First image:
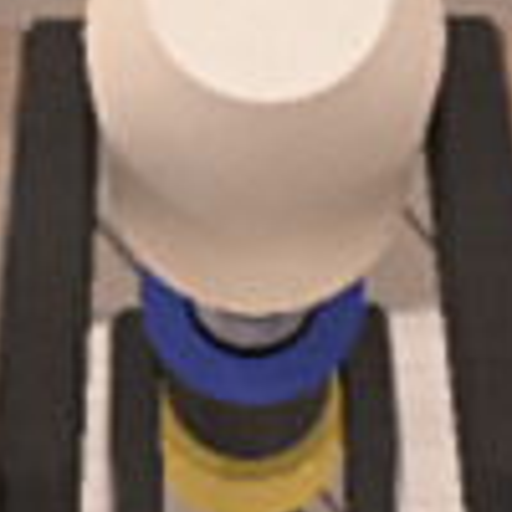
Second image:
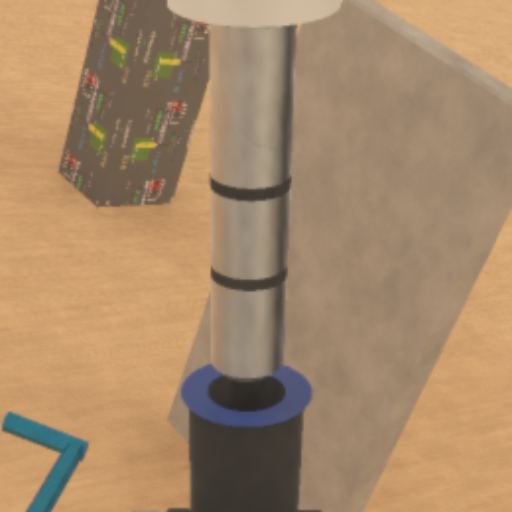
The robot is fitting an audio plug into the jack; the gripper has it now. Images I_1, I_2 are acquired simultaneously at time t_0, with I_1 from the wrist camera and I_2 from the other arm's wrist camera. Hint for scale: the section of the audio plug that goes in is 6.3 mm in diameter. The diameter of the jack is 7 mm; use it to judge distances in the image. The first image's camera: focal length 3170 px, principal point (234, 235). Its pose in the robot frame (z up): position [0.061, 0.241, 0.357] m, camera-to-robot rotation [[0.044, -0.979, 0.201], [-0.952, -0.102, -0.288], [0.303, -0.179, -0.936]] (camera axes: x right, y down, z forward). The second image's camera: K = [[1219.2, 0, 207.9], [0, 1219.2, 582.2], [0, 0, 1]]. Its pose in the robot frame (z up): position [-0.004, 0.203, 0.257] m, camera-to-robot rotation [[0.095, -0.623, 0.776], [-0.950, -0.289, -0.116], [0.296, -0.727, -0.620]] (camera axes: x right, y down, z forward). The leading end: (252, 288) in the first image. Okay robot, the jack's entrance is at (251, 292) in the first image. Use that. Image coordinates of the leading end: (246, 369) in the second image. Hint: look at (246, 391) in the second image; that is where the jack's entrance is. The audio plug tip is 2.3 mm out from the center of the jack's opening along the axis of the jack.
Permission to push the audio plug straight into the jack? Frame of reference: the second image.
Yes. It's lined up and straight, so push it straight in.
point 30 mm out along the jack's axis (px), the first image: (257, 173)
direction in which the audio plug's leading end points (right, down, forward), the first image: [0.00, 0.19, 0.98]
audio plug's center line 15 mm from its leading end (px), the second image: (250, 203)
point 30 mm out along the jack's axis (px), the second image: (253, 35)
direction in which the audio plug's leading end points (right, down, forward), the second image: [0.00, 0.77, 0.64]
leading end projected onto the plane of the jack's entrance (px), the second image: (246, 392)
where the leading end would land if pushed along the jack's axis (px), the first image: (252, 295)
